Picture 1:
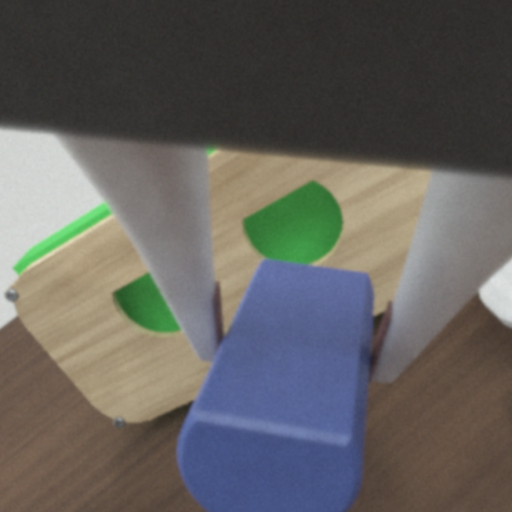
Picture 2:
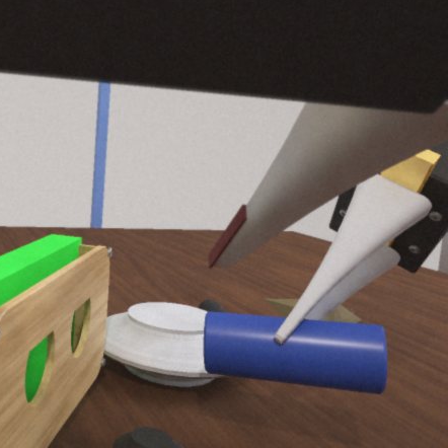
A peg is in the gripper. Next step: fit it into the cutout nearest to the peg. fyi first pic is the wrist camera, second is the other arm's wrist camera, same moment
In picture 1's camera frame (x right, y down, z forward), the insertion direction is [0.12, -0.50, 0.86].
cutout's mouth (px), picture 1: (292, 224)
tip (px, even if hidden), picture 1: (311, 296)
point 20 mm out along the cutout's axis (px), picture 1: (288, 248)
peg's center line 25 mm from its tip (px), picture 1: (300, 341)
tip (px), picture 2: (206, 338)
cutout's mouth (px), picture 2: (81, 323)
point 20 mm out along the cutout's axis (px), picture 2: (119, 330)
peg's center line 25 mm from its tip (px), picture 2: (262, 344)
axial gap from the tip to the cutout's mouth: 61 mm
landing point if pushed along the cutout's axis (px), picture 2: (87, 318)
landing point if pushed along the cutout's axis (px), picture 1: (319, 211)

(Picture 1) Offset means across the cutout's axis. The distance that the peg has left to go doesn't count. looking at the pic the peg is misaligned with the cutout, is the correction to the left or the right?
to the left

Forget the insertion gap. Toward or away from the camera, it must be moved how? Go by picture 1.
Away from the camera

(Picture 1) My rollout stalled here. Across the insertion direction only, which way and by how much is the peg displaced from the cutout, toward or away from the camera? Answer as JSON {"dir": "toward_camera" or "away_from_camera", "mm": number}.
{"dir": "toward_camera", "mm": 6}

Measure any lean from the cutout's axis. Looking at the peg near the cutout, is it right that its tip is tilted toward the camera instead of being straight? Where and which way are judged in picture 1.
No

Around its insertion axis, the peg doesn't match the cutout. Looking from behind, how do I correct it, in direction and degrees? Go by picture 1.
Counter-clockwise by 36°

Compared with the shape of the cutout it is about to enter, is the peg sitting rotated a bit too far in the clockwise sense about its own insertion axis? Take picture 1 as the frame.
Yes

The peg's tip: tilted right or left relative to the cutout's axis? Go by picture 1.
right

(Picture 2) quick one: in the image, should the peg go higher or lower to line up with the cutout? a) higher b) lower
b

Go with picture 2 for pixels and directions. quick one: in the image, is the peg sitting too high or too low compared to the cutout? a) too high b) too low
a

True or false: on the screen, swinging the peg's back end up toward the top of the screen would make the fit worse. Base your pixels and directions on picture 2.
True

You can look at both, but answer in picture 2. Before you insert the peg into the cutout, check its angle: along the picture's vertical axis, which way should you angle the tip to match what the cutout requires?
Up
